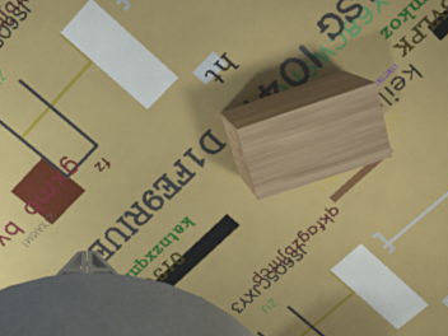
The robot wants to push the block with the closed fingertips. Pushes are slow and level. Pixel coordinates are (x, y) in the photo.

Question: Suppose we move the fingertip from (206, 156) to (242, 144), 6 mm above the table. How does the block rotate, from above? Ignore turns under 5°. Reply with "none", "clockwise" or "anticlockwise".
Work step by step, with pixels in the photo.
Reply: In the photo, it goes mostly right.
The center of mass is at (302, 133). Projected to the push's height, it's at (295, 128).
The push's line passes through the center of mass.
Pushing right, through the center of mass, slides it with almost no turn.
Answer: none
